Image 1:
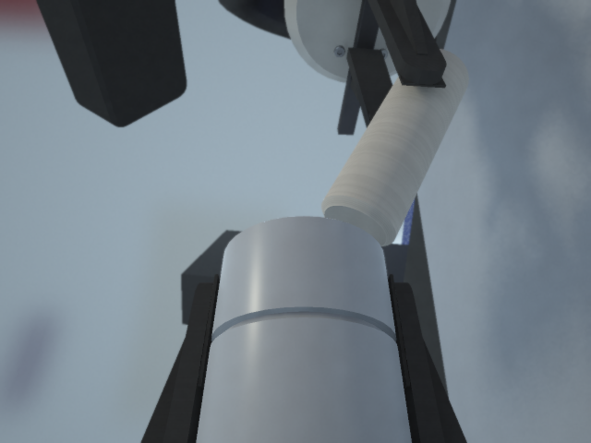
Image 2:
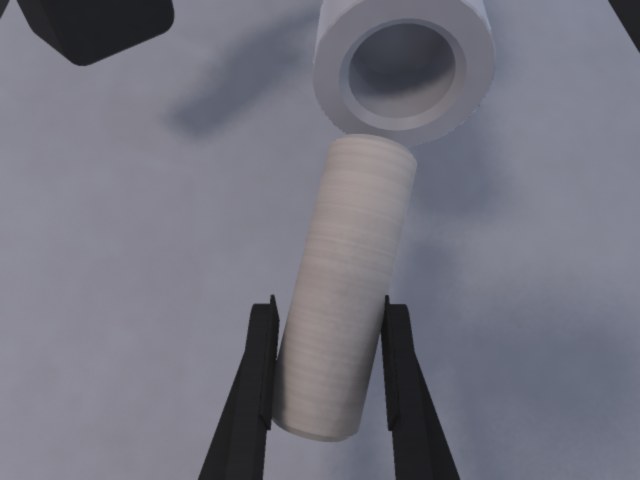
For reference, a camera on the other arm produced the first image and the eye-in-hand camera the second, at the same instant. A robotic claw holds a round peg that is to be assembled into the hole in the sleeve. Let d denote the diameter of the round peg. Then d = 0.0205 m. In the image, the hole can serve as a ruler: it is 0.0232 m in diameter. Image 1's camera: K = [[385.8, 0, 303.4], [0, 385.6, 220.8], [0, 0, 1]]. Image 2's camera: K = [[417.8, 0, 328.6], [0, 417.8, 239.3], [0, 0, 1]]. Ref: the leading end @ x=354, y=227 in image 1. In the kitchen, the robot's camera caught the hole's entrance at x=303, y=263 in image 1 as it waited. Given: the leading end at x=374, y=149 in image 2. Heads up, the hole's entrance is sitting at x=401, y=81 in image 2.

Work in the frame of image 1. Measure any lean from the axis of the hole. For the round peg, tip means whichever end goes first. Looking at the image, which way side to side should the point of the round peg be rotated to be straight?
Right
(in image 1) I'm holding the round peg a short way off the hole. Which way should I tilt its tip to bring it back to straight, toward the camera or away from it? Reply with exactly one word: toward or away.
toward
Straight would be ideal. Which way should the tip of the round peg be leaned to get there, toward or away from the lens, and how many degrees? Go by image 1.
Toward the lens, 6°
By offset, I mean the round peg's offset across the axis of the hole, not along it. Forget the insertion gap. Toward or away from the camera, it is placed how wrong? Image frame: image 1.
Too much toward the camera
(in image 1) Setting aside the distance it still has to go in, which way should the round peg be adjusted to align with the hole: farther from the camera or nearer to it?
Farther
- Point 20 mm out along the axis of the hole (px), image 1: x=303, y=201
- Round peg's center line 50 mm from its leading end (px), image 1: x=423, y=99
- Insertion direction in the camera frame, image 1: [0.00, 0.80, -0.60]
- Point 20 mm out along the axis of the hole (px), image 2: x=405, y=145
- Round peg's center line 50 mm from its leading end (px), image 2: x=323, y=366
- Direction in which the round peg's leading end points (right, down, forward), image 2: [0.23, -0.97, 0.11]
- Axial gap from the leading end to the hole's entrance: 8.3 mm
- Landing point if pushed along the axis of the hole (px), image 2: x=374, y=125
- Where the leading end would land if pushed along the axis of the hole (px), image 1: x=357, y=255
